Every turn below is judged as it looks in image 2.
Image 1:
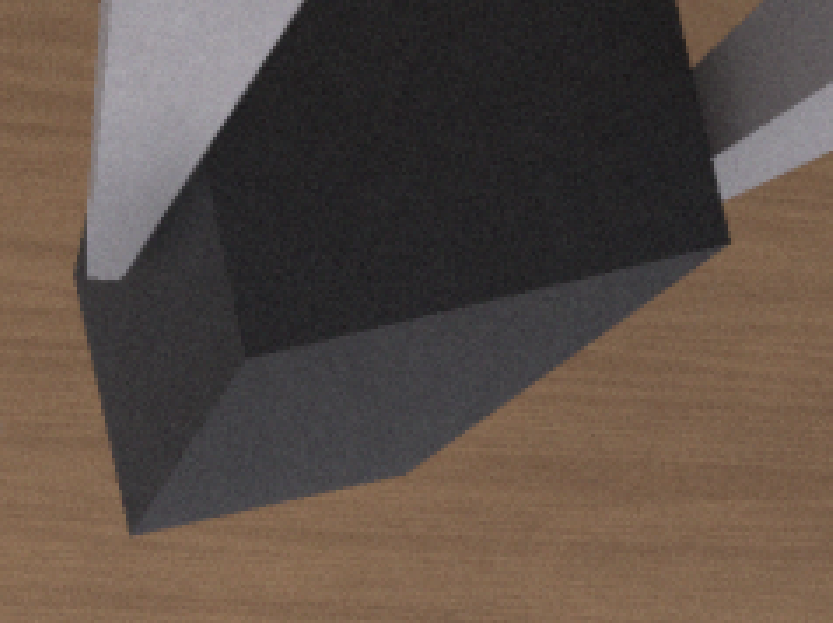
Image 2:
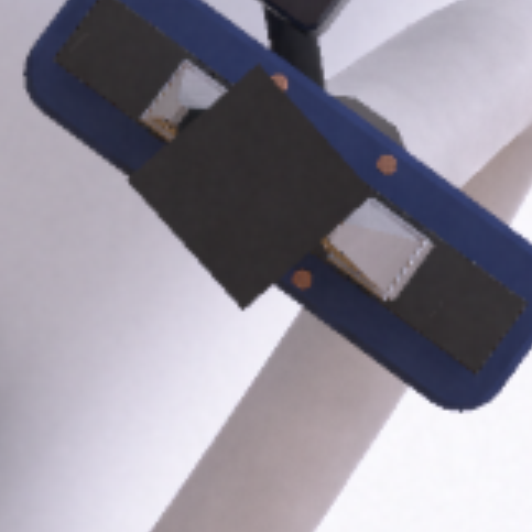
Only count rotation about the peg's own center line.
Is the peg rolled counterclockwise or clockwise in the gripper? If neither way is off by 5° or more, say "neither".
clockwise

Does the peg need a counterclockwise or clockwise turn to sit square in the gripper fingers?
counterclockwise
